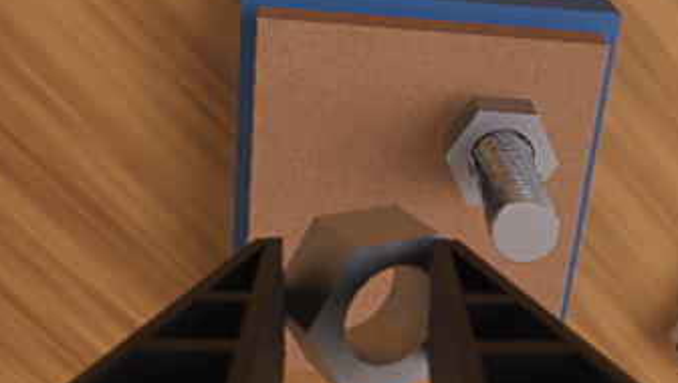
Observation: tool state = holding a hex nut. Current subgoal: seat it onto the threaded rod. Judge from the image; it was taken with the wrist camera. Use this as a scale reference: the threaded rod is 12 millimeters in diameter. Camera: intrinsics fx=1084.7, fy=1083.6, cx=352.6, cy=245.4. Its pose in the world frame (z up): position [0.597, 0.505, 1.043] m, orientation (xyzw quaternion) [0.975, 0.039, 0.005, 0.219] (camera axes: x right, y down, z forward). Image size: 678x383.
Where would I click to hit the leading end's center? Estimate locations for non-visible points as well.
(349, 282)
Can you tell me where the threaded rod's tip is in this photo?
(525, 232)
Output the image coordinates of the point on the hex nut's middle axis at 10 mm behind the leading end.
(392, 316)
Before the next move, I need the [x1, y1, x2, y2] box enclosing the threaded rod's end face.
[490, 200, 560, 263]
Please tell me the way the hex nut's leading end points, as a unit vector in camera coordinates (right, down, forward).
[-0.49, -0.37, 0.79]
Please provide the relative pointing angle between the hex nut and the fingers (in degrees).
30 degrees
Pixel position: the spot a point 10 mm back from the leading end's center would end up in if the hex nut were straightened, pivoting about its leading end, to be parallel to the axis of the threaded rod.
(348, 322)
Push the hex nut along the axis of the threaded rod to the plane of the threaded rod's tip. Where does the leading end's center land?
(352, 154)
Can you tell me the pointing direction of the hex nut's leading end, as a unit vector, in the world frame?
[-0.50, -0.04, -0.87]
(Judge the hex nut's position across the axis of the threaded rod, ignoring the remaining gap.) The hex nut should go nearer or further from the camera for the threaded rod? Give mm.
Further, 19 mm.
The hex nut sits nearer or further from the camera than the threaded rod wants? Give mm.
Nearer, 19 mm.
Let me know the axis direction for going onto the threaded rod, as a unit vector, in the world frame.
[0.00, 0.00, -1.00]
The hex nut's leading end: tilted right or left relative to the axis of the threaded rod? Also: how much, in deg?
left, 29 degrees
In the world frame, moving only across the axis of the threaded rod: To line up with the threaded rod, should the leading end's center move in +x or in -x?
+x
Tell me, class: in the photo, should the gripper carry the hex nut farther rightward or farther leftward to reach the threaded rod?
It should carry it farther rightward.
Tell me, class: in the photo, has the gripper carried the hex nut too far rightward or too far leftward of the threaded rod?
It has carried it too far leftward.
